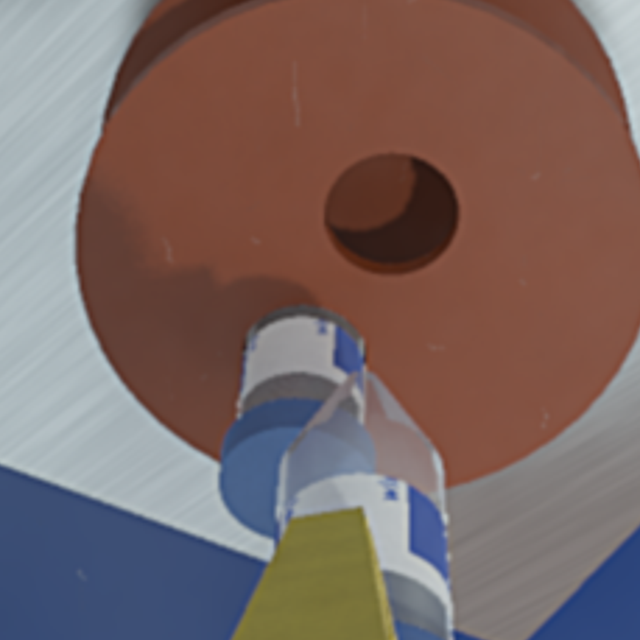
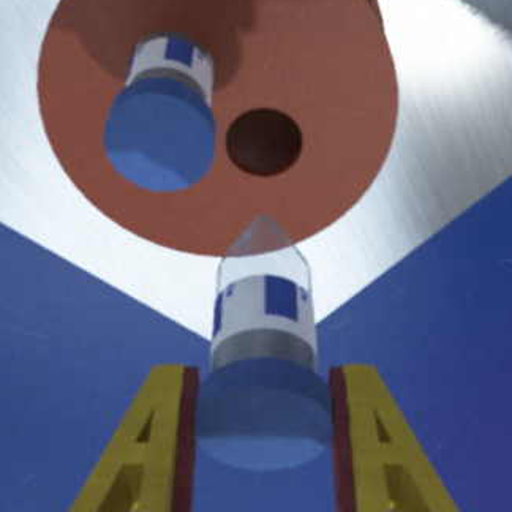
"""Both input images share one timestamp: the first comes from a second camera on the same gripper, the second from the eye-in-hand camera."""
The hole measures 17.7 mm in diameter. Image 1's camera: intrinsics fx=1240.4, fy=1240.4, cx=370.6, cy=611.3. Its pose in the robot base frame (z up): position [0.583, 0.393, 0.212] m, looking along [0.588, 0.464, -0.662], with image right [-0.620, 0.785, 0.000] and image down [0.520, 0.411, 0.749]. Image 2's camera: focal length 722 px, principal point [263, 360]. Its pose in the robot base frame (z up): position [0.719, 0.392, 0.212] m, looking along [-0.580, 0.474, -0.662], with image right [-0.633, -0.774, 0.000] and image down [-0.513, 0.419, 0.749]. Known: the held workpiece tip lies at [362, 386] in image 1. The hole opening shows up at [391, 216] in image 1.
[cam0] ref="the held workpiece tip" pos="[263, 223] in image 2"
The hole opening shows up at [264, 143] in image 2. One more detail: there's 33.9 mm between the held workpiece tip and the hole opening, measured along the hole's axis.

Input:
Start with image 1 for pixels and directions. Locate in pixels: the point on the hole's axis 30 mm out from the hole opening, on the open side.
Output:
[394, 358]
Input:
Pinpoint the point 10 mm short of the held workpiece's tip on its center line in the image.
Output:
[361, 445]
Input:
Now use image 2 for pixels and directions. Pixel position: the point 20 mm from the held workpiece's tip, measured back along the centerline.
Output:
[263, 295]
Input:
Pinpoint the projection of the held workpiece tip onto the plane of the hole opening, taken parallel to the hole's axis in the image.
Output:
[263, 128]
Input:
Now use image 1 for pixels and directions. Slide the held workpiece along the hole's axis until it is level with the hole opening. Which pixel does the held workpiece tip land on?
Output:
[363, 222]
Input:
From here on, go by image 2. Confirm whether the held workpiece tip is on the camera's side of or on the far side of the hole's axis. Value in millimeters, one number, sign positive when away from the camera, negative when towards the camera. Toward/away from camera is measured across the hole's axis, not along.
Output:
-3.8
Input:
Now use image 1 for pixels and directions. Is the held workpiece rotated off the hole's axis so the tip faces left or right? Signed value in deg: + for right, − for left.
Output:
0
